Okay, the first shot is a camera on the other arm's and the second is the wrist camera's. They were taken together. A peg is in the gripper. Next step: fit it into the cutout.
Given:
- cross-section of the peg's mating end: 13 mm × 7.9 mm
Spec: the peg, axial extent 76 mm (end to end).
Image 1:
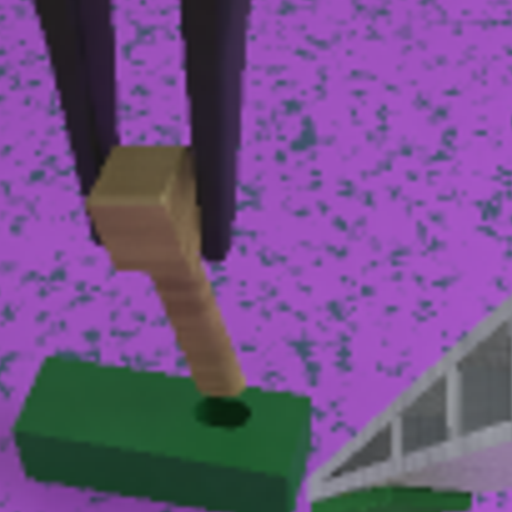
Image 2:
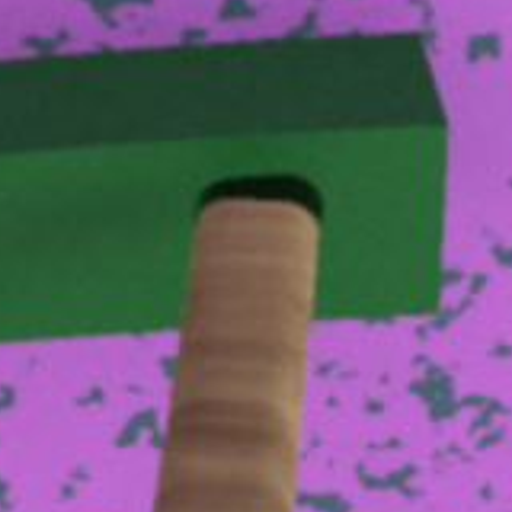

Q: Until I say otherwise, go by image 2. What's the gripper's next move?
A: Swing the peg's back end 9 degrees to the right and 5 degrees toward the viewer, pivoting on its tip. Move the peg 0.003 m away from the viewer. Then guide it straight in.
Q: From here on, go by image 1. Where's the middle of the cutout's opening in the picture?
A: [221, 412]
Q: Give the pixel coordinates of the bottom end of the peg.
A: [221, 385]
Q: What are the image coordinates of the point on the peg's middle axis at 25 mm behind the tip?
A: [197, 322]
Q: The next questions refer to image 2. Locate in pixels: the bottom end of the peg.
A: [258, 224]
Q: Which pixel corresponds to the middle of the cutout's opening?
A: [258, 211]
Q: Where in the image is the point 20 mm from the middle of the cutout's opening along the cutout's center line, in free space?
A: [272, 323]
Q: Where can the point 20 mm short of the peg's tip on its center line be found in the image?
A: [242, 358]
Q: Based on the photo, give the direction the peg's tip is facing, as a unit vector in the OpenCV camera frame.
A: [0.14, -0.81, 0.56]
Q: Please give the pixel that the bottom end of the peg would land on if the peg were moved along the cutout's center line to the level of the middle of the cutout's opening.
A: [253, 187]
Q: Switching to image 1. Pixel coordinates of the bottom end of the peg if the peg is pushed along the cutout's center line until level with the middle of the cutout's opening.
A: [223, 402]
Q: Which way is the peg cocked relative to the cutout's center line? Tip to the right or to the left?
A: right
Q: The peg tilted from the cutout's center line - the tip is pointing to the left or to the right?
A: right
